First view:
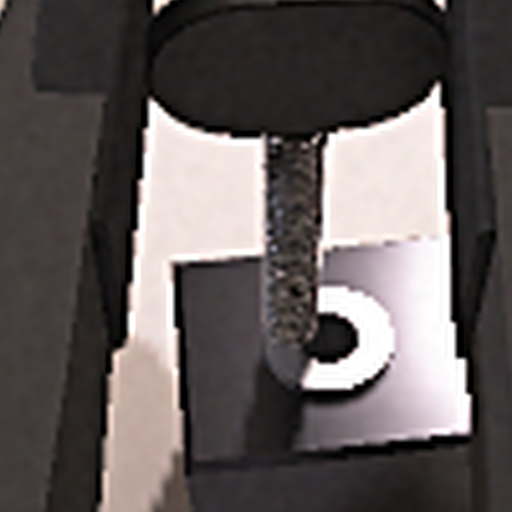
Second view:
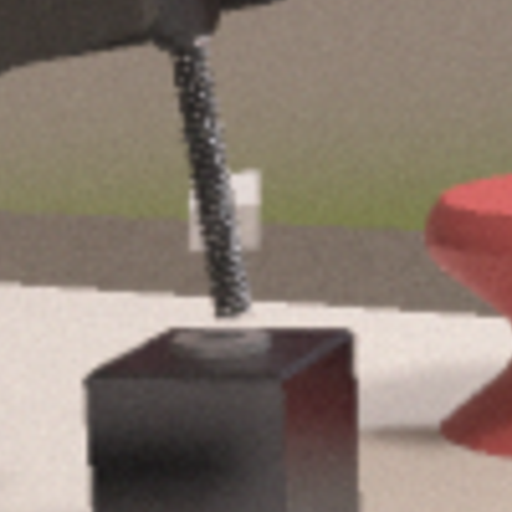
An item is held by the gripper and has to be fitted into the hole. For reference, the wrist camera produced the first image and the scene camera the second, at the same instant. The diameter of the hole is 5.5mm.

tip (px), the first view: [290, 324]
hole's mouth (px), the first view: [328, 337]
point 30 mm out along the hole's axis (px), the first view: [318, 108]
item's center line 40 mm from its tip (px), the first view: [298, 41]
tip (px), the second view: [234, 316]
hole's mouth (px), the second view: [220, 336]
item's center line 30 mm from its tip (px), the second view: [188, 52]
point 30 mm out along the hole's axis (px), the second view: [208, 66]
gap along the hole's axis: 1.7 mm
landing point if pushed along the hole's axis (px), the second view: [235, 331]
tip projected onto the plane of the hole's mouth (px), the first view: [291, 335]

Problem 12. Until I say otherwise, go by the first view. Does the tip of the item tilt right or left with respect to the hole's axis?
left

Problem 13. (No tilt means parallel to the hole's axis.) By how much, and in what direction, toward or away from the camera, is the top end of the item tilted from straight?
7.0° toward the camera

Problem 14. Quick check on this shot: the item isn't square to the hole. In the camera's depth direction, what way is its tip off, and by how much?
Away from the camera, 7.0°

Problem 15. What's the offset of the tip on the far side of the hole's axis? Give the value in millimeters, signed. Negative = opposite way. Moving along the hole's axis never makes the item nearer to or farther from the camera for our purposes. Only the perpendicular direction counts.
+0.5

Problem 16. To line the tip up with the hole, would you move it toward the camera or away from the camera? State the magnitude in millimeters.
toward, 0.5 mm

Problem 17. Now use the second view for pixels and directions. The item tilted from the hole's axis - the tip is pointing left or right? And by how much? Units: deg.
right, 7.6 degrees
